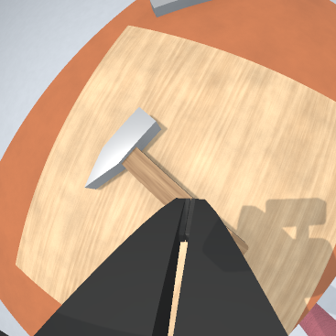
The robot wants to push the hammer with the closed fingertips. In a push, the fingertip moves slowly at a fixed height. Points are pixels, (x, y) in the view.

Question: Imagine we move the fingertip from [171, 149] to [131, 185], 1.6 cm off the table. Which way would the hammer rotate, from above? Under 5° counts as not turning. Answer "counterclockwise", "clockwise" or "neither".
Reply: clockwise
